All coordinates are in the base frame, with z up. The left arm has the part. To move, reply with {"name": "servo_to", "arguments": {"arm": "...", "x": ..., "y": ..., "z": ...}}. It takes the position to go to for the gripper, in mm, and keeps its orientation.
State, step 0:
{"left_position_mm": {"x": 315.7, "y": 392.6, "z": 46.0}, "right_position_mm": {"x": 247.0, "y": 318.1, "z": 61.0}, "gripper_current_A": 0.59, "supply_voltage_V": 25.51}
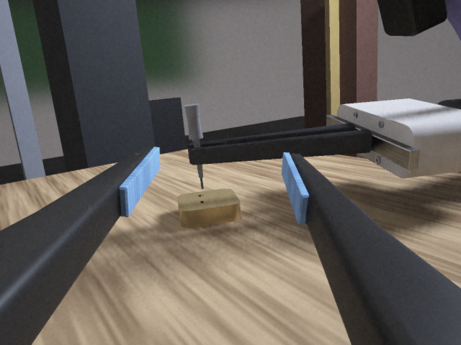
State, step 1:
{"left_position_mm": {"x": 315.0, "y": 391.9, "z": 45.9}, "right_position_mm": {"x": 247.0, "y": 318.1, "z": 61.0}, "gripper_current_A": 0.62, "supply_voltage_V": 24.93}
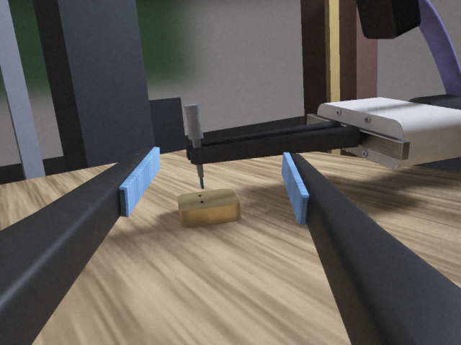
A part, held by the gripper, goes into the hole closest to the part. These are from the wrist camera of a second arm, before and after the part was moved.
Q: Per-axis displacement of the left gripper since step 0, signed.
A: {"x": -0.7, "y": -0.7, "z": -0.1}
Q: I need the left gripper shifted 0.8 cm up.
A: {"name": "servo_to", "arguments": {"arm": "left", "x": 315.0, "y": 391.9, "z": 53.9}}
